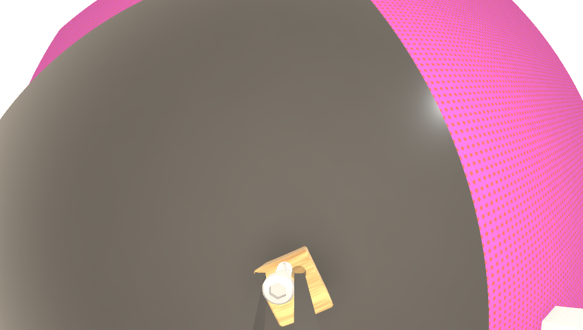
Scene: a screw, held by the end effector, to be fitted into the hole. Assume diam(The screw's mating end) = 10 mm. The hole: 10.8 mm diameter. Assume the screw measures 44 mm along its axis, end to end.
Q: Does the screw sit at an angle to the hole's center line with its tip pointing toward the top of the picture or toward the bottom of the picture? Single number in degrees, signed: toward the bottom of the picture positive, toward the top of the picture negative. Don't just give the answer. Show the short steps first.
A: Tip at (284, 268)
30 mm back along its center line: (280, 282)
If it were straight, that would be at (279, 276)
The difference has a component of 5.5 px toward the bottom of the picture
At about 1.78 px/mm, that's 5.5 / 1.78 = 3.1 mm
Its back end leans asin(3.1 / 30) = 6° that way, so its tip points toward the top of the picture
Answer: -6
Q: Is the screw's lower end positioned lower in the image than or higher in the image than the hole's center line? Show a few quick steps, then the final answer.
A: Tip at (284, 268), hole at (298, 272)
Gap along the axis ≈ 9.8 mm
Pushed straight in, it lands at (286, 266)
Its miss has a component of 6.4 px toward the top of the picture
Scale that way ≈ 1.36 px/mm
Offset = 6.4 / 1.36 = 4.7 mm
Answer: higher
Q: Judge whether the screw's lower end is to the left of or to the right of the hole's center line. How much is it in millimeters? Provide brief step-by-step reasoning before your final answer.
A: Tip at (284, 268), hole at (298, 272)
Gap along the axis ≈ 9.8 mm
Pushed straight in, it lands at (286, 266)
Its miss has a component of 12.5 px to the left
Scale that way ≈ 1.43 px/mm
Offset = 12.5 / 1.43 = 8.7 mm
Answer: left, 8.7 mm
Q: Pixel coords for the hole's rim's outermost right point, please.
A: (306, 272)
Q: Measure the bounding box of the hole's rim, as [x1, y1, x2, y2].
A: [290, 265, 306, 280]
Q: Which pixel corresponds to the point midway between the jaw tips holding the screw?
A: (280, 279)
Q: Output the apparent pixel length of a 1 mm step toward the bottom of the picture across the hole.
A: 1.4
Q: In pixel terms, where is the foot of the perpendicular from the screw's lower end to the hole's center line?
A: (298, 275)
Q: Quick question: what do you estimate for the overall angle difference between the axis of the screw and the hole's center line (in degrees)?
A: 6°
